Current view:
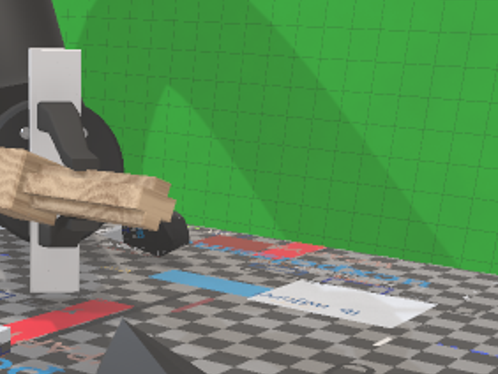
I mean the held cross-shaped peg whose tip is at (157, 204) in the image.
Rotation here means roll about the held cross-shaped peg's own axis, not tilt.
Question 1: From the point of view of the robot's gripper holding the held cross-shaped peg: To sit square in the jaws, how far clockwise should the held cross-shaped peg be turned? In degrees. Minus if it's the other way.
20
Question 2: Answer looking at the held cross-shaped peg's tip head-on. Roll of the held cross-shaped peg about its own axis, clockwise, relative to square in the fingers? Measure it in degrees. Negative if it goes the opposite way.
20
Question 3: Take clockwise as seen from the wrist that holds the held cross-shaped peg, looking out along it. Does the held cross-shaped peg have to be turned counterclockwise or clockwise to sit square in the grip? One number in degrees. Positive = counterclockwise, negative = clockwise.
-20
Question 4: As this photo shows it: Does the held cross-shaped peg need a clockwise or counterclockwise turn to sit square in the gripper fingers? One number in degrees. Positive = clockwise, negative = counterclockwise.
-20
